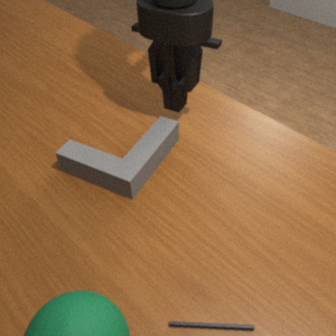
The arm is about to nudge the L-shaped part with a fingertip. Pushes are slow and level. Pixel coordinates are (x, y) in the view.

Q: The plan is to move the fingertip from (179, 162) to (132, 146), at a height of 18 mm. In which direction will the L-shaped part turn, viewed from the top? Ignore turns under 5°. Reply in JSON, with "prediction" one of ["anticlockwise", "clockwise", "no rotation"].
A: {"prediction": "anticlockwise"}
